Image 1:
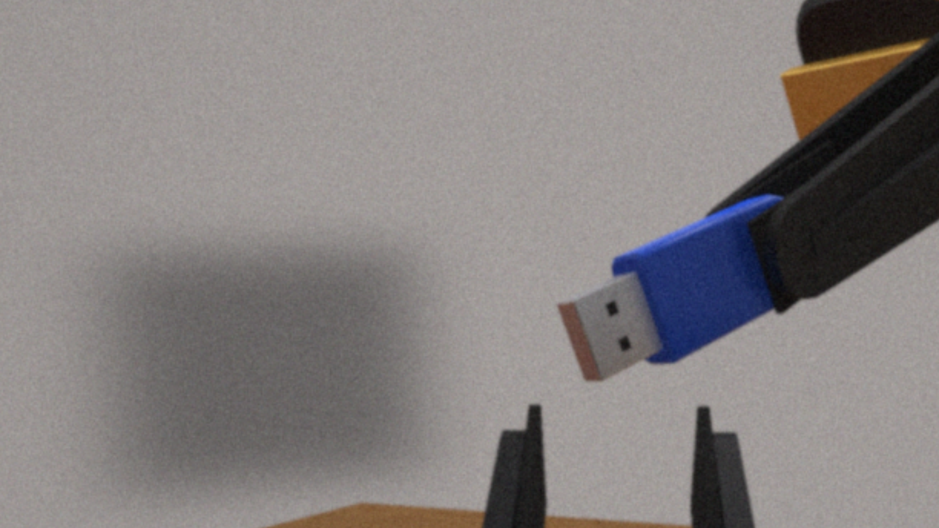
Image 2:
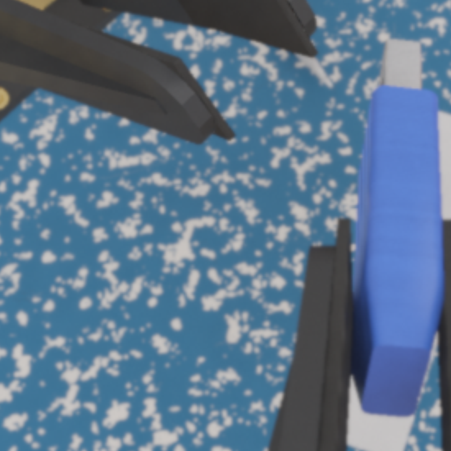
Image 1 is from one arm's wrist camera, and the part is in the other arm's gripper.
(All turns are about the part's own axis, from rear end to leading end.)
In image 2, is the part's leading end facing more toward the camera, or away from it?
Away

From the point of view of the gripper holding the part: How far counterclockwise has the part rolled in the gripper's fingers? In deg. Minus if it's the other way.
-8

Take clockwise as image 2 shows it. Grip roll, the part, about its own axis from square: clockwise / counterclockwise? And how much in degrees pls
Clockwise, 8 deg

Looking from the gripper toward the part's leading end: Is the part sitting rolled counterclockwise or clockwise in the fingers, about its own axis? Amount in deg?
Clockwise, 8 deg
